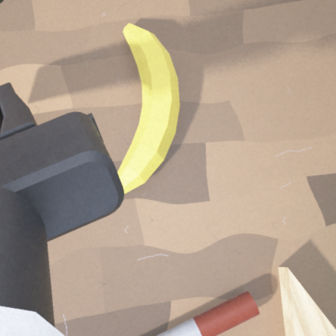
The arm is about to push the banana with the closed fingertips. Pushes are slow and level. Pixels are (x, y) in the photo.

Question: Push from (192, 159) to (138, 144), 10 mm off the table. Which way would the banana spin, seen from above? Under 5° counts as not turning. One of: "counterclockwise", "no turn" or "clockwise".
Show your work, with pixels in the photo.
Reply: In the photo, it goes mostly left.
The center of mass is at (151, 104).
The push's line passes below the center of mass.
Pushing left, below the center of mass, turns it clockwise.
Answer: clockwise
